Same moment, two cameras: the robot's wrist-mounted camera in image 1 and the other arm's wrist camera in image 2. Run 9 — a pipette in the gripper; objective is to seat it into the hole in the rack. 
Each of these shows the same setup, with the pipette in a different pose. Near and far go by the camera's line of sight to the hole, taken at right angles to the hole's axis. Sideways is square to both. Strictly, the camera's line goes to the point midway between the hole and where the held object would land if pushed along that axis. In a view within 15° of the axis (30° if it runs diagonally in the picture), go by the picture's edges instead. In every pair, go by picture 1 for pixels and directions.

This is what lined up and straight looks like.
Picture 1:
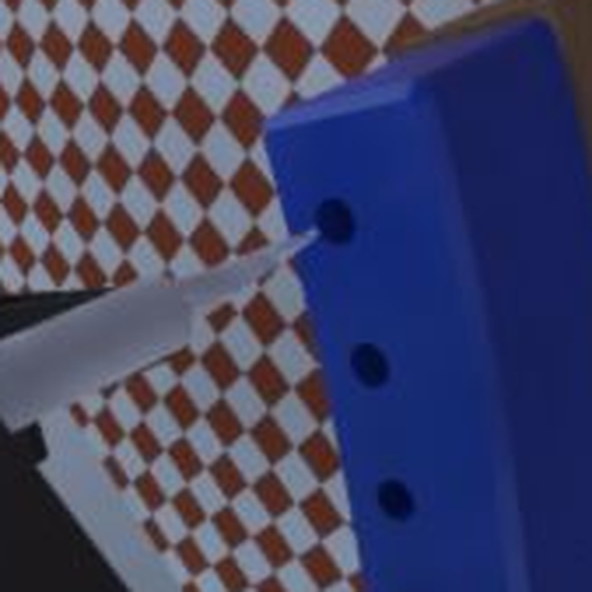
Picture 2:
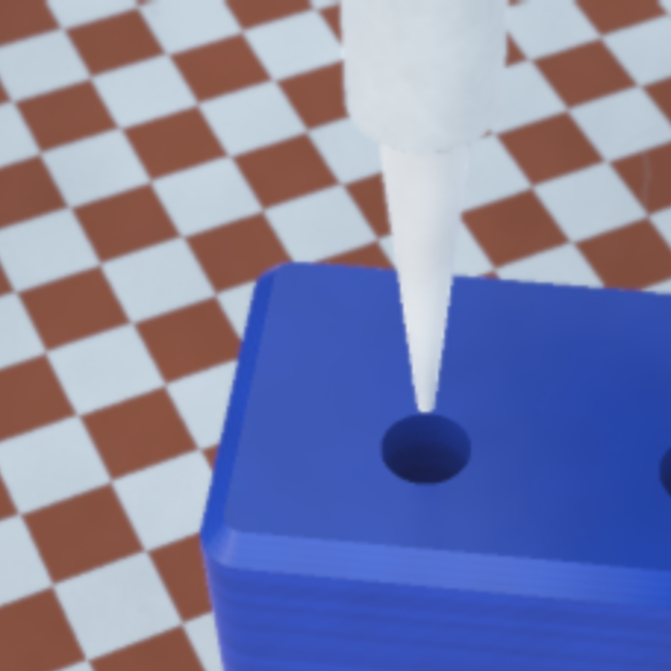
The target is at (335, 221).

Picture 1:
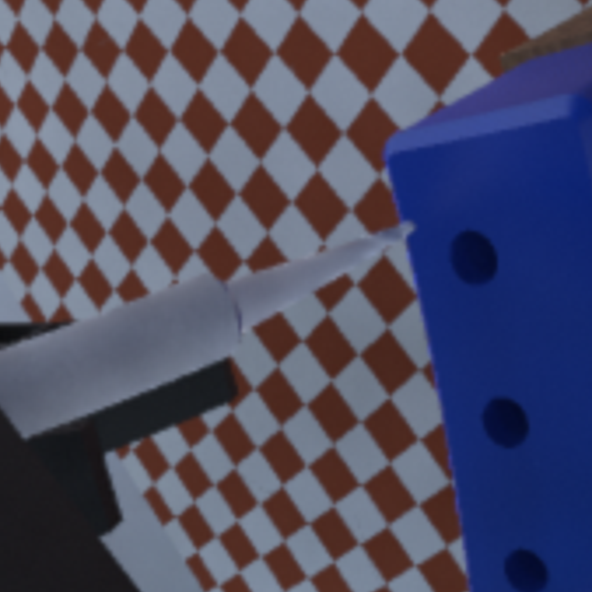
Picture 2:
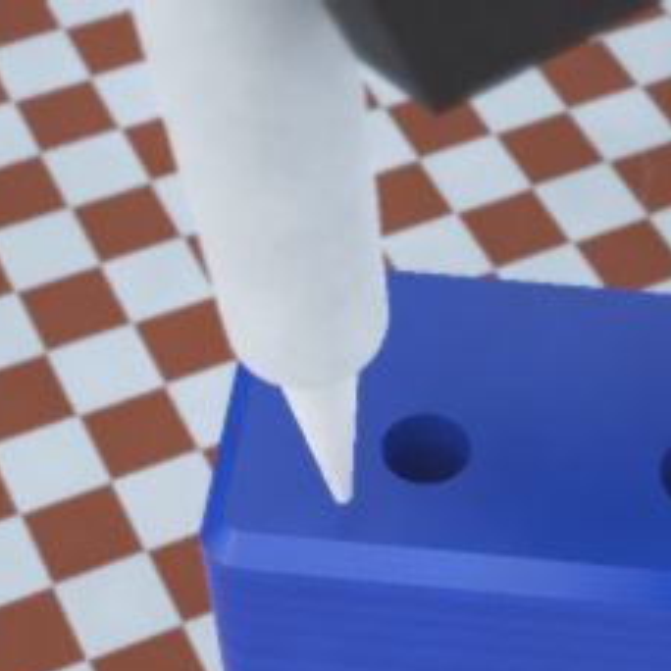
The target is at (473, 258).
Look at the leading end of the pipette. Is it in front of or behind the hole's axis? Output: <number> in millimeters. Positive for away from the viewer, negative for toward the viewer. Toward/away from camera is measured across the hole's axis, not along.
3.7
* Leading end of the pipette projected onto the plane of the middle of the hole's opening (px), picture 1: (419, 220)

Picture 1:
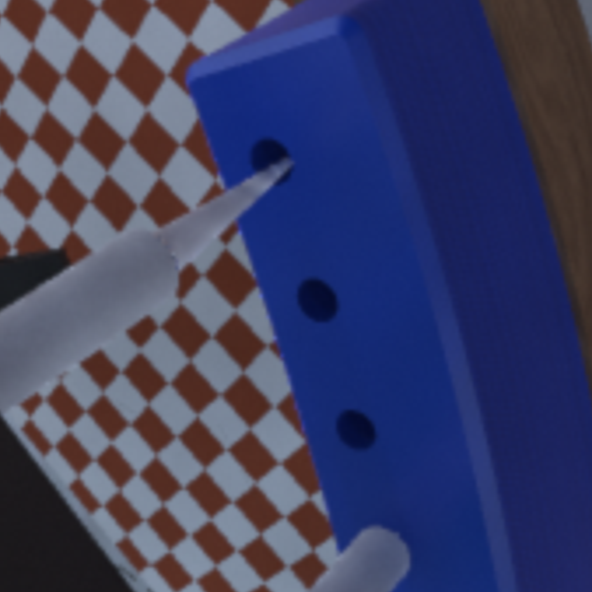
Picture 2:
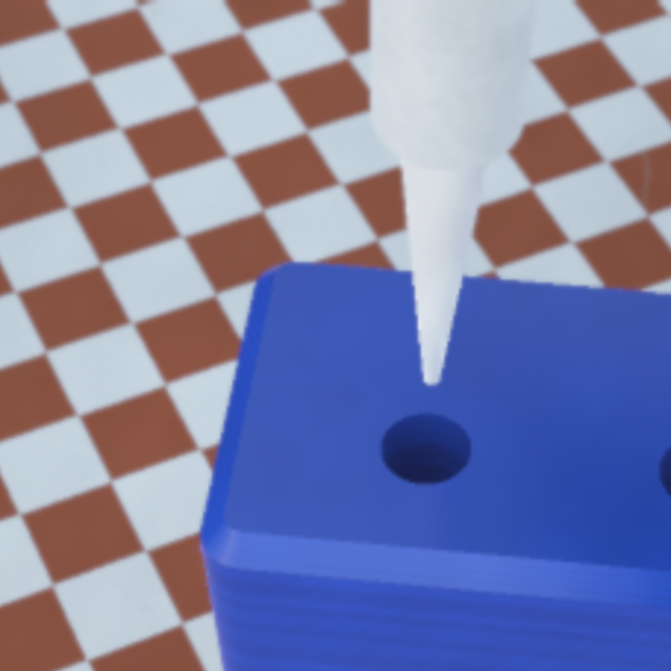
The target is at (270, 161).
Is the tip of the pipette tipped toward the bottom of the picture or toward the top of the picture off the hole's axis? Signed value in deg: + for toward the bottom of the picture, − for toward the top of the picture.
-1
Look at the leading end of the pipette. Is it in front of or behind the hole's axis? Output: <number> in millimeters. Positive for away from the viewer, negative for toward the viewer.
-4.0
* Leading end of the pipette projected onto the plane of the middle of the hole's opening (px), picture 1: (297, 155)

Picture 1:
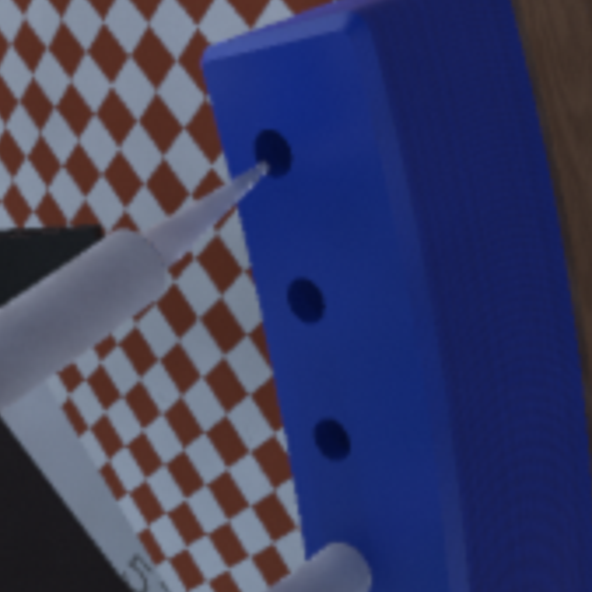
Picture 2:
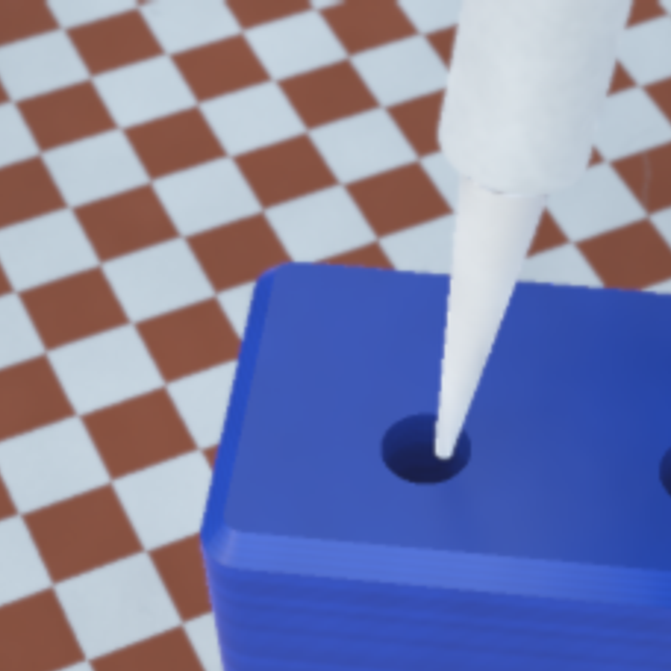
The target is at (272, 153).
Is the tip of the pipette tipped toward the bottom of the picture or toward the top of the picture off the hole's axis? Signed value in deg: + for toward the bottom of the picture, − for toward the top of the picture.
-9
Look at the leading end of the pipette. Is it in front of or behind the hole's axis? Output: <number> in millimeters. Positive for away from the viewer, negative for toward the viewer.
1.2
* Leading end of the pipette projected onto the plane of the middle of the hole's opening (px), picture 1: (269, 164)
